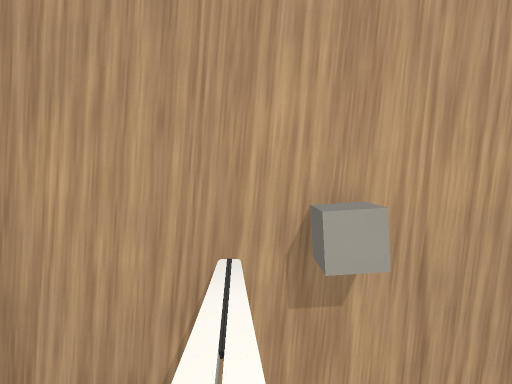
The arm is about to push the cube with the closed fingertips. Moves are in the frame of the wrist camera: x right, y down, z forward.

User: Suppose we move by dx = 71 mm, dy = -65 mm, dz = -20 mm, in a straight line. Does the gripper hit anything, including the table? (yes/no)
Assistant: yes

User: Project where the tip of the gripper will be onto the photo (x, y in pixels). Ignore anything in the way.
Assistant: [398, 116]

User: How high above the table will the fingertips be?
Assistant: 20 mm

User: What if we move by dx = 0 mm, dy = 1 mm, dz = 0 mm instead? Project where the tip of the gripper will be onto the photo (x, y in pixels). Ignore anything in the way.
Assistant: [230, 264]
